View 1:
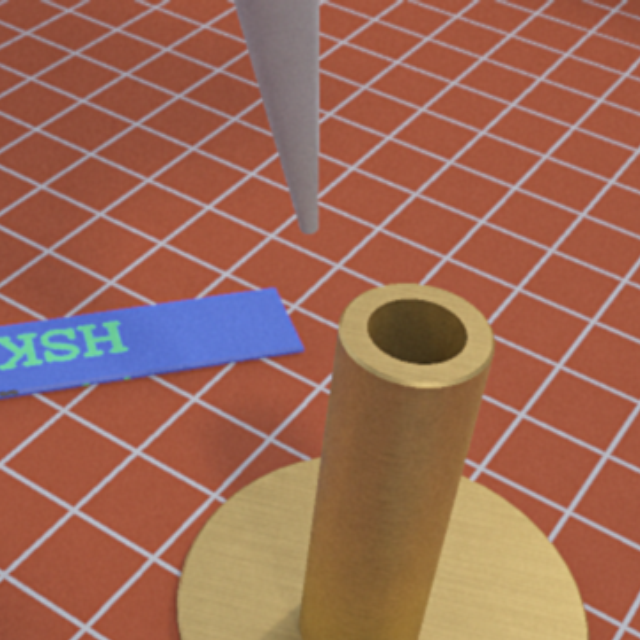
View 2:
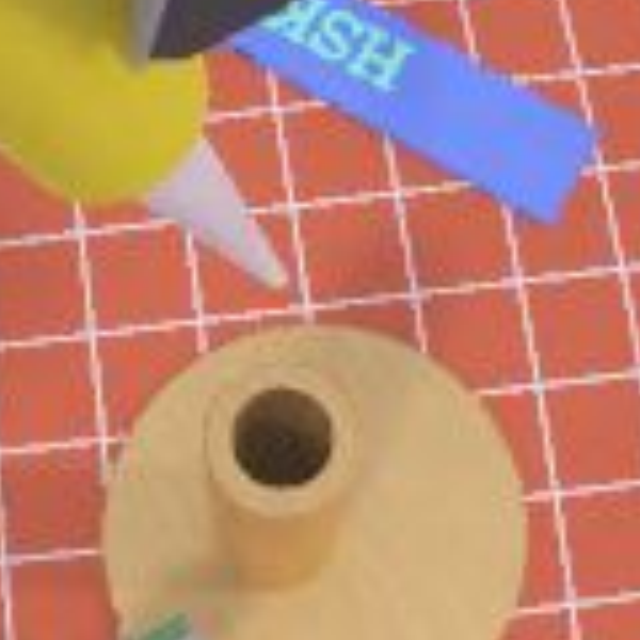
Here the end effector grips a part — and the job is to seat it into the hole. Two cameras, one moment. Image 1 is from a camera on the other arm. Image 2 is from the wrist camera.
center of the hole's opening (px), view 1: (417, 330)
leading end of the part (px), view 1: (309, 227)
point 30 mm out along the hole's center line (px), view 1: (464, 95)
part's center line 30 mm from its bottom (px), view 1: (279, 19)
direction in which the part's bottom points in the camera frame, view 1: [0.14, 0.52, 0.84]
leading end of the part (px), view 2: (277, 279)
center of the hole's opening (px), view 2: (282, 438)
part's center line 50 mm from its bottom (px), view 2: (111, 107)
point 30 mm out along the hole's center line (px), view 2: (288, 364)
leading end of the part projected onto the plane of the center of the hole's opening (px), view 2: (277, 296)
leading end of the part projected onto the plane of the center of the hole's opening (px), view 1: (304, 269)
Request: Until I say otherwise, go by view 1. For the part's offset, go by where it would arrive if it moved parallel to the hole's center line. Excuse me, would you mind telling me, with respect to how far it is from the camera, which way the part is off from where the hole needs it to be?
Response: Too far from the camera
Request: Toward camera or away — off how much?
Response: 8.5 mm away from the camera.
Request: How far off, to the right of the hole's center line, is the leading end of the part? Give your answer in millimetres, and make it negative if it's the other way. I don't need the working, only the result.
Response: -14.1
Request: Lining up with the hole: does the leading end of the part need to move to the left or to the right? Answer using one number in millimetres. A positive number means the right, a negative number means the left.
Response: 14.1
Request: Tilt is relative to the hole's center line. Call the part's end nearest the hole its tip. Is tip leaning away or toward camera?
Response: away
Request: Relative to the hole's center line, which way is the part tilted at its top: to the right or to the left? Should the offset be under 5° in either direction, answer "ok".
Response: left
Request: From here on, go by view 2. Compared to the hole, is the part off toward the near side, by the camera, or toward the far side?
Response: Toward the far side, 16.4 mm.
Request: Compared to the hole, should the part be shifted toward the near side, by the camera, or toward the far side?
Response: Toward the near side, 16.4 mm.
